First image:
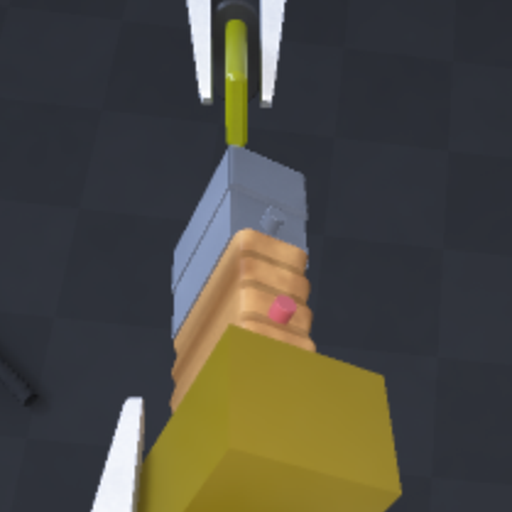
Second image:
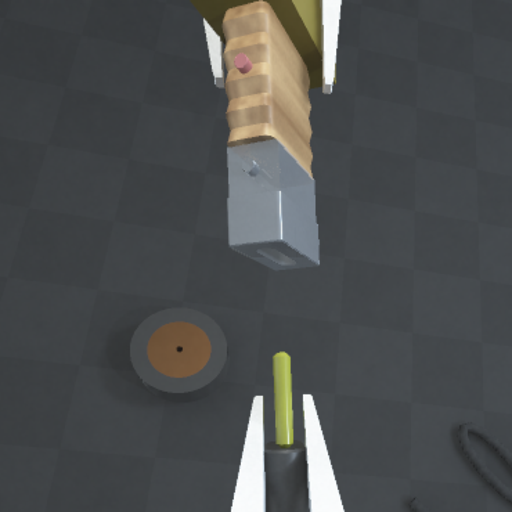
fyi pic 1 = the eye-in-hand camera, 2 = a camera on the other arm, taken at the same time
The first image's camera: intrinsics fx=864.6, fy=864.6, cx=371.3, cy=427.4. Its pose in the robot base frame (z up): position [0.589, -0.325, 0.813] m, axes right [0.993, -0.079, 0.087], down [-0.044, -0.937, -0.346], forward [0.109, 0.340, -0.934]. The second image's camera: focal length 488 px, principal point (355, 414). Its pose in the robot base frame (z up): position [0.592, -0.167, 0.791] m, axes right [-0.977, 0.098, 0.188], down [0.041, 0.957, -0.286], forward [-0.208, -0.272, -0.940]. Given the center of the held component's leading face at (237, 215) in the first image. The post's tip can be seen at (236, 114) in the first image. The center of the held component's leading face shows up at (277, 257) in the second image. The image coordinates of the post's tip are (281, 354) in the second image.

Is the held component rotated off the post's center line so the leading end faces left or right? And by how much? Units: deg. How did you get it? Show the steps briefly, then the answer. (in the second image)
Leading end at (277, 257)
50 mm back along its center line: (269, 46)
If it were straight, that would be at (269, 46)
The difference has a component of 0.0 px right
At about 4.21 px/mm, that's 0.0 / 4.21 = 0.0 mm
Its rear end leans asin(0.0 / 50) = 0° that way
Answer: 0 degrees

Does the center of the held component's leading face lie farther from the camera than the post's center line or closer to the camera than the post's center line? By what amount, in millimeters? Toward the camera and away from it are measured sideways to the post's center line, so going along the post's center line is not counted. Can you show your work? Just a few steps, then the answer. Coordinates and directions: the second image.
The second image: leading end at (277, 257), post at (281, 354)
The first image: leading end at (237, 215), post at (236, 114)
Let g be the gap along the axis, d the offset away from the second image's camera, and s the offset to the right in the second image
s ≈ 0.0 mm
In the second image it looks 23.9 mm out along the axis: 1.0 g - 0.07 d = 23.9
In the first image it looks 16.3 mm out along the axis: 0.5 g + 0.86 d - 0.01 s = 16.3
Solving: g = 24.2 mm, d = 4.9 mm
Answer: farther, 4.9 mm

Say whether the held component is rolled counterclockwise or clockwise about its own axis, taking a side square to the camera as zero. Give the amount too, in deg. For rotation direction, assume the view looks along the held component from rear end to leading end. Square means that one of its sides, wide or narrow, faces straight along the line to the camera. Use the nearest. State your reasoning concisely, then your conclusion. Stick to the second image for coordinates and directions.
Across its leading end, its midline runs from (253, 260) to (303, 254)
Square to the camera, that would run from (250, 257) to (305, 257)
So it's rolled about 24° clockwise
Answer: clockwise, 24 degrees

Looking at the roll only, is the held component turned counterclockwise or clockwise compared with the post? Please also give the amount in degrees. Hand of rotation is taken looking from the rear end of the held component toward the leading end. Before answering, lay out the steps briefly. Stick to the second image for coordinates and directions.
Across its leading end, its midline runs from (253, 260) to (303, 254)
Matched to the post, that would run from (250, 257) to (305, 257)
So it's rolled about 24° clockwise
Answer: clockwise, 24 degrees

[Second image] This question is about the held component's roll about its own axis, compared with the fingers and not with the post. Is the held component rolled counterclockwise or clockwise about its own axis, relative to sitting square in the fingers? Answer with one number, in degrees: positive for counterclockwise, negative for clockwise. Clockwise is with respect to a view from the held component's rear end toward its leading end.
-24
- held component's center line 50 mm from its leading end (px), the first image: (239, 443)
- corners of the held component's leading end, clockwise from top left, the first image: (231, 141), (306, 174), (242, 279), (172, 253)
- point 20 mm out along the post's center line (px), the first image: (237, 177)
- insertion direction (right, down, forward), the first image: [-0.10, -0.77, 0.63]
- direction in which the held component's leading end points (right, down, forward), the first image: [-0.10, -0.77, 0.63]
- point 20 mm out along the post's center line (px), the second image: (278, 270)
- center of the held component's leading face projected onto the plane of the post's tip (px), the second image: (281, 355)
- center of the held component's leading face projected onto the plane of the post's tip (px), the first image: (236, 137)
